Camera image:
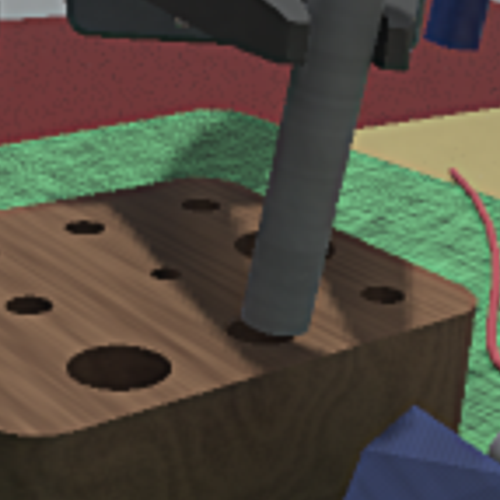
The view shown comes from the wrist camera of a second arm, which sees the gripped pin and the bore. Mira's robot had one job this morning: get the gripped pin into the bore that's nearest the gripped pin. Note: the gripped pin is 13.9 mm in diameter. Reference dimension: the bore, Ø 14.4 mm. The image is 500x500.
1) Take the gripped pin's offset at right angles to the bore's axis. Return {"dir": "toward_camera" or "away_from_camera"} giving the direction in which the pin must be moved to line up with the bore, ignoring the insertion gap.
{"dir": "away_from_camera"}
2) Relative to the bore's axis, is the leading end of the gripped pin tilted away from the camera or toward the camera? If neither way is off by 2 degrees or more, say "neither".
neither
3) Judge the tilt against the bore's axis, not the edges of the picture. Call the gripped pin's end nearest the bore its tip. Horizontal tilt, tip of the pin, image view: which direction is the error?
Left
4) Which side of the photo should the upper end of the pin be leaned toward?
The left.
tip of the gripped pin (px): (275, 320)
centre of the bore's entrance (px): (261, 328)
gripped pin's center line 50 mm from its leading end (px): (329, 75)
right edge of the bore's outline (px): (295, 330)
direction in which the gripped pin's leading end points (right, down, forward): [-0.20, 0.89, 0.42]
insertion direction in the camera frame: [-0.06, 0.90, 0.43]
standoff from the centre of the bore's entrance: 6 mm
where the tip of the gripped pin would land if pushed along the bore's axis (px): (273, 349)
